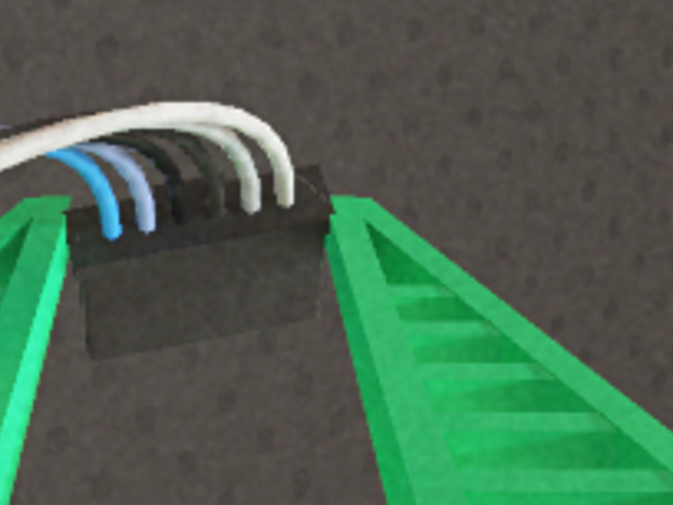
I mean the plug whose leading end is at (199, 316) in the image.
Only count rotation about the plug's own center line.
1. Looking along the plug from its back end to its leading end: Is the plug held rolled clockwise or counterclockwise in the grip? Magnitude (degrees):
counterclockwise, 13 deg
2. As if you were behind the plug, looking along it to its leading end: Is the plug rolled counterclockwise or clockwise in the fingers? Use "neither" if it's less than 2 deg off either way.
counterclockwise
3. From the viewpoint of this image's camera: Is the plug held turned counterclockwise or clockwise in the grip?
counterclockwise
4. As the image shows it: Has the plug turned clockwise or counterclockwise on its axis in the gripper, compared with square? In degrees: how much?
counterclockwise, 13 deg
